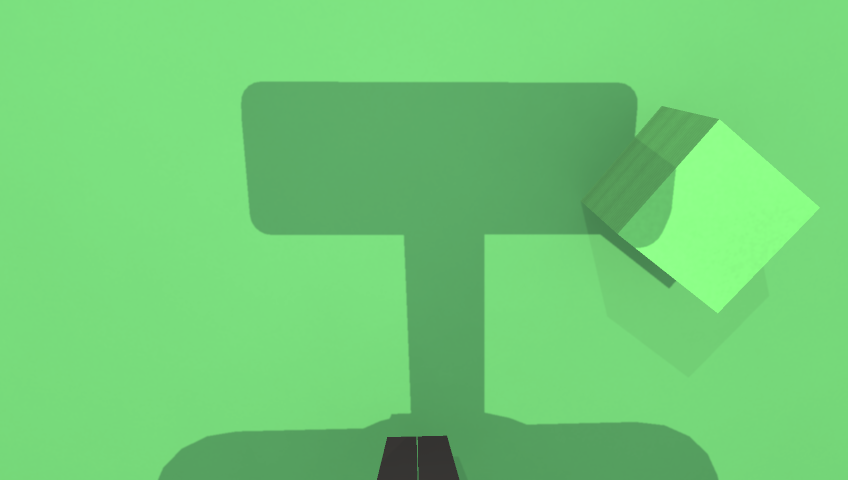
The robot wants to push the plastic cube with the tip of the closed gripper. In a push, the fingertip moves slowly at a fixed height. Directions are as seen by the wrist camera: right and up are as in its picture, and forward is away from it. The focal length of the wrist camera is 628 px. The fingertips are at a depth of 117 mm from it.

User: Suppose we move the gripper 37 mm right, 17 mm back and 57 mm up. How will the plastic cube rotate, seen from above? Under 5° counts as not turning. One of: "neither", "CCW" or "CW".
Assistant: CW
